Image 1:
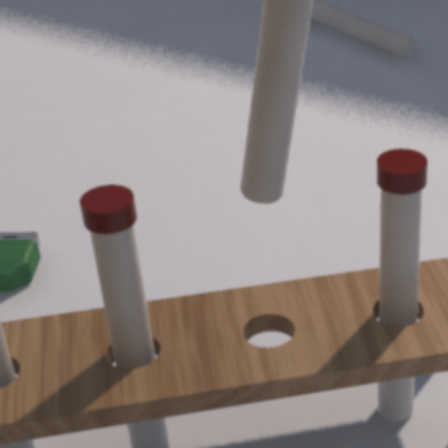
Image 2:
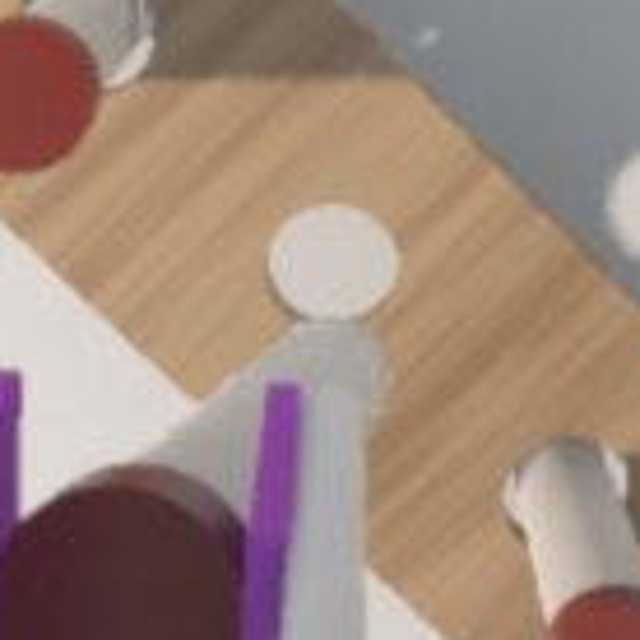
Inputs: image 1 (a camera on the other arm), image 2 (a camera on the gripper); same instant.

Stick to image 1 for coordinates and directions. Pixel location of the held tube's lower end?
(261, 193)

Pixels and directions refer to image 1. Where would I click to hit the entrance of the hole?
(268, 330)

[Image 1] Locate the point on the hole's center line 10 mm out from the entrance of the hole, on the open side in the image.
(266, 302)

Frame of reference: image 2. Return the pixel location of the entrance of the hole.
(332, 270)

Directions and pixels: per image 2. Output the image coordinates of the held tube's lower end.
(331, 375)

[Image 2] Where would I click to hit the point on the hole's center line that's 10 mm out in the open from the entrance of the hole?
(332, 291)

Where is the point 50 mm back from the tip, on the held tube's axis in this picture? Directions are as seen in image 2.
(243, 471)

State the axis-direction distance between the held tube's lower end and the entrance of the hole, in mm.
46.7 mm

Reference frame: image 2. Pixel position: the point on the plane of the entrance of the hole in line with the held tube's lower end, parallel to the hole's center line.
(335, 262)

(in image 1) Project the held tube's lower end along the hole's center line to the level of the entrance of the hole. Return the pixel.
(270, 331)

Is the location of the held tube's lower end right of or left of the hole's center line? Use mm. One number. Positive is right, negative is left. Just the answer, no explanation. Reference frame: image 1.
+0.5

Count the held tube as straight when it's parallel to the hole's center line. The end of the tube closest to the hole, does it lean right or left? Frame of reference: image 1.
It leans left.

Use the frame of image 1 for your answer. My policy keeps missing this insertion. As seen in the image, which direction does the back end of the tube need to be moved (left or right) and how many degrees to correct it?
Left, 10.3 degrees

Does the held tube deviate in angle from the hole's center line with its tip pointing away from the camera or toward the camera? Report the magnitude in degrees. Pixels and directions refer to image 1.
Toward, 0.2°

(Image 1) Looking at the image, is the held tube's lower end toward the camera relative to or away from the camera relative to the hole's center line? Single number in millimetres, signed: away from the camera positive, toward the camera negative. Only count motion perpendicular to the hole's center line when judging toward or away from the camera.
-0.7
